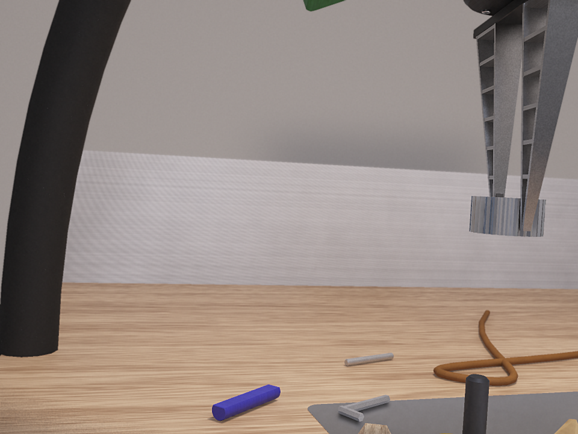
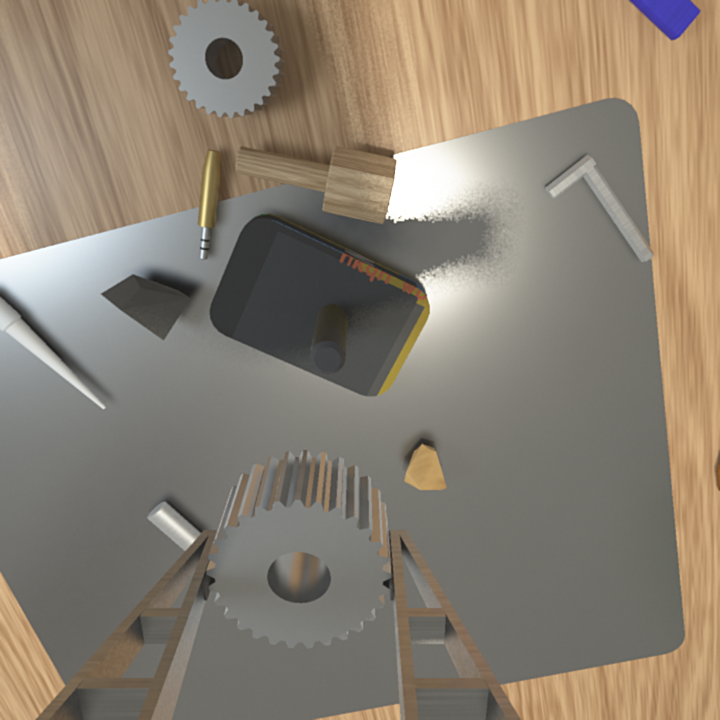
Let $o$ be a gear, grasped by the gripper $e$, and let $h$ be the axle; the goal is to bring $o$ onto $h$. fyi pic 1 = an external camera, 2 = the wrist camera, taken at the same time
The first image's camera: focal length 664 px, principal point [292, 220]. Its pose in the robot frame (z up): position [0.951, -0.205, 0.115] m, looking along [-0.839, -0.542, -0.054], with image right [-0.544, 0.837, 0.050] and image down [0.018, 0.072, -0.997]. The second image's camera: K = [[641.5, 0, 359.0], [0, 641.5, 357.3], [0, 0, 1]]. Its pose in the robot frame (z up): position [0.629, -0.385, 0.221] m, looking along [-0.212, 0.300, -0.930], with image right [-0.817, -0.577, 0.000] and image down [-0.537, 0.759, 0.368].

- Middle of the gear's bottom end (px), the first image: [505, 233]
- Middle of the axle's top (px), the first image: [477, 376]
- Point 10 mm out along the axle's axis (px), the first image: [479, 358]
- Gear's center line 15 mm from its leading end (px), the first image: [507, 206]
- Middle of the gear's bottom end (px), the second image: [306, 521]
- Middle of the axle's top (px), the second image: [327, 359]
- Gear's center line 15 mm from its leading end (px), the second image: [300, 563]
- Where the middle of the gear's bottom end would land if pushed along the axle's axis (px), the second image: [323, 384]
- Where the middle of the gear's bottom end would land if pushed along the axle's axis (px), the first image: [495, 377]
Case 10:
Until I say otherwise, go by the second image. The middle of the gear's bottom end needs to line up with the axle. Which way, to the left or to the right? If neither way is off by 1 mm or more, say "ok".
ok
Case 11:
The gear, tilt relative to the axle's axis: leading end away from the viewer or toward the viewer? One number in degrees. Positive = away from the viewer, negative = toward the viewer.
0.0
